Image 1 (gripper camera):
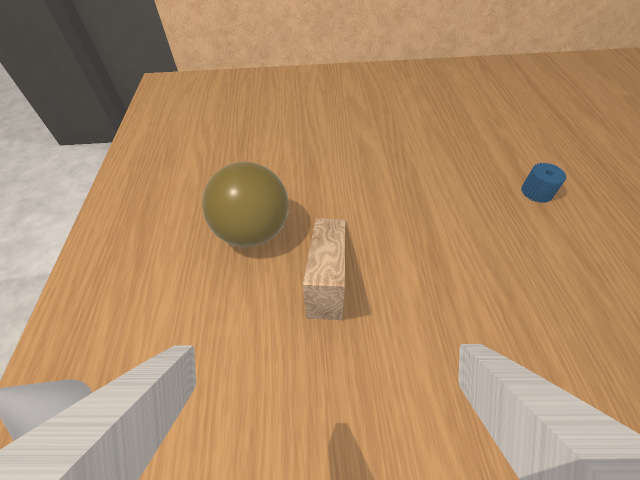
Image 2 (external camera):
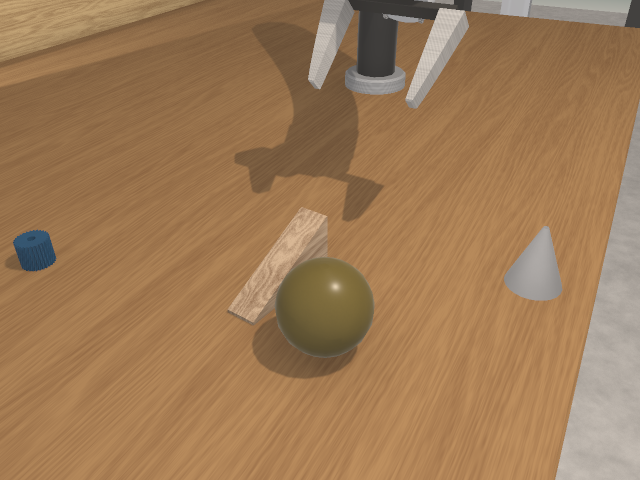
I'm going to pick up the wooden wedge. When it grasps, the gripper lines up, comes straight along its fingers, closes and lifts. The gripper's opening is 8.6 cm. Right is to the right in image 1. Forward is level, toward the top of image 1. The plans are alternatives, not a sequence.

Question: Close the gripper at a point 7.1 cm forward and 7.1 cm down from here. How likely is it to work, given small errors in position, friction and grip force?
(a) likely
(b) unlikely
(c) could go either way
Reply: b

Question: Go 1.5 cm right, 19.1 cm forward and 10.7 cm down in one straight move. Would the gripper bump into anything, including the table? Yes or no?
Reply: Yes

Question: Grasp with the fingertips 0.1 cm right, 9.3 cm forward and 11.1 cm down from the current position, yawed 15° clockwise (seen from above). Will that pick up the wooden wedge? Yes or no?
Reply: Yes

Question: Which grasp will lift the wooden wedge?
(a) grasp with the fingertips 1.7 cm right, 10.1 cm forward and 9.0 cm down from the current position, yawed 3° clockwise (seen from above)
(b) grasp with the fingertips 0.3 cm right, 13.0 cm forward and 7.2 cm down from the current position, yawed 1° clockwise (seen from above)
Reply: (a)

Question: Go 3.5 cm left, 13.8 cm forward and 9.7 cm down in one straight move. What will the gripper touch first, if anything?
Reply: The ball

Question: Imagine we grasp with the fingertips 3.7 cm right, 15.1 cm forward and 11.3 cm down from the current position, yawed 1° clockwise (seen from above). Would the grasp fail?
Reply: Yes.

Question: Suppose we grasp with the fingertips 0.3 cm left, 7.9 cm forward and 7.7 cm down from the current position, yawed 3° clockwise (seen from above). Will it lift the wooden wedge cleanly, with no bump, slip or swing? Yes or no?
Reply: Yes

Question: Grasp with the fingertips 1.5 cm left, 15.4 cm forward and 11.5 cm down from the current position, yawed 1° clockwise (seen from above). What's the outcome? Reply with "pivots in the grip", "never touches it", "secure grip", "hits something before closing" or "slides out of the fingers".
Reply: hits something before closing

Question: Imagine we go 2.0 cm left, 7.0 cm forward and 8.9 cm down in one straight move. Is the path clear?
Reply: Yes
